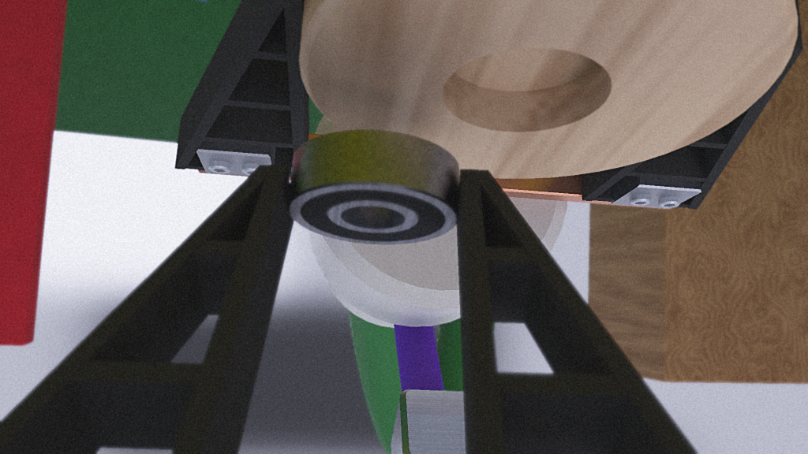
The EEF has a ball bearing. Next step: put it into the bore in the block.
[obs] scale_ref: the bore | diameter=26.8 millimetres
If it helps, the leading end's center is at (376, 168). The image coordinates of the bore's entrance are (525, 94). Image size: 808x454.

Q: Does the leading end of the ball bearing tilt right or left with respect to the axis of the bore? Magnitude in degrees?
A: Right, 1°
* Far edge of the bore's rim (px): (518, 132)
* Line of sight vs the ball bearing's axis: 65°
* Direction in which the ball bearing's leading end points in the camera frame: [0.05, -0.94, 0.35]
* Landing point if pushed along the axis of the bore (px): (379, 94)
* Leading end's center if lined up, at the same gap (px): (527, 169)
